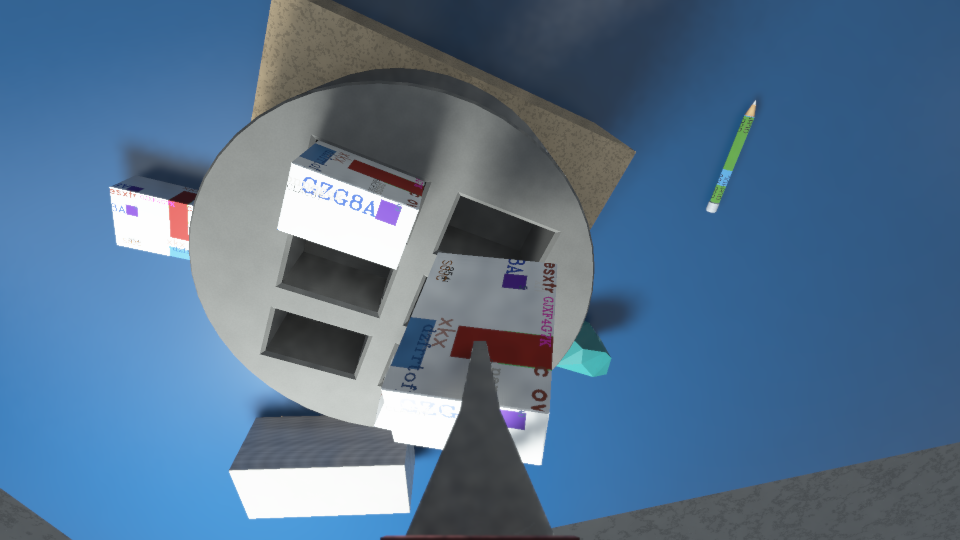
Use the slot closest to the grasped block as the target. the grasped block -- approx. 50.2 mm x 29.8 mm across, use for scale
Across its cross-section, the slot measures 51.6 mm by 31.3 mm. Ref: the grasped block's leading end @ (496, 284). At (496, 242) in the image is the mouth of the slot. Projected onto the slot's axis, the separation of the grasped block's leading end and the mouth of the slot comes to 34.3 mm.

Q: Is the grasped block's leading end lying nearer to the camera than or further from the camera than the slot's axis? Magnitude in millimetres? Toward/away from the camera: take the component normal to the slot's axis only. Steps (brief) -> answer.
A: Leading end at (496, 284), slot at (496, 242)
Gap along the axis ≈ 34.3 mm
Pushed straight in, it lands at (491, 249)
Its miss has a component of 5.8 px further from the camera
Scale that way ≈ 1.77 px/mm
Offset = 5.8 / 1.77 = 3.3 mm
Answer: further, 3.3 mm
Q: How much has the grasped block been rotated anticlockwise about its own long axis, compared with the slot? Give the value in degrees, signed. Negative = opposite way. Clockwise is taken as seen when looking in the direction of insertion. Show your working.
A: Across its leading end, its midline runs from (441, 278) to (553, 290)
Matched to the slot, that would run from (444, 262) to (546, 306)
So it's rolled about 23° anticlockwise
Answer: +23
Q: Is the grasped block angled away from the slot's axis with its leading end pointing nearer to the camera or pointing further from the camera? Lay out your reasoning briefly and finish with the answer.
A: Leading end at (496, 284)
30 mm back along its center line: (485, 334)
If it were straight, that would be at (502, 325)
The difference has a component of 7.8 px further from the camera
At about 2.1 px/mm, that's 7.8 / 2.1 = 3.7 mm
Its back end leans asin(3.7 / 30) = 7° that way, so its leading end points nearer to the camera
Answer: nearer
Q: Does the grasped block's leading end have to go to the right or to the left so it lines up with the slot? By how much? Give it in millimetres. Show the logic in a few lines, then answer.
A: Leading end at (496, 284), slot at (496, 242)
Gap along the axis ≈ 34.3 mm
Pushed straight in, it lands at (491, 249)
Its miss has a component of 6.5 px to the left
Scale that way ≈ 1.98 px/mm
Offset = 6.5 / 1.98 = 3.3 mm
Answer: right, 3.3 mm
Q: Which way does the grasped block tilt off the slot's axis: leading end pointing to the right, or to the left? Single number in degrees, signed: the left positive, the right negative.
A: -14
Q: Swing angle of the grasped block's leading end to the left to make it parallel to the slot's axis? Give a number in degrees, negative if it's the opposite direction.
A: +14
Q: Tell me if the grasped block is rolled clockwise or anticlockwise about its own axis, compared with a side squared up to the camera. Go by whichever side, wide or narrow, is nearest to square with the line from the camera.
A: anticlockwise
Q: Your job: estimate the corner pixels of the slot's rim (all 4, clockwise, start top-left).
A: (460, 196), (556, 234), (528, 283), (437, 251)
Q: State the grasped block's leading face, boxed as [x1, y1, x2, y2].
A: [439, 252, 556, 314]
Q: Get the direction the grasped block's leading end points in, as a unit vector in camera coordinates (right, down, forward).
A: [0.17, -0.62, 0.77]
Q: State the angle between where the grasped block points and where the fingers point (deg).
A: 14°
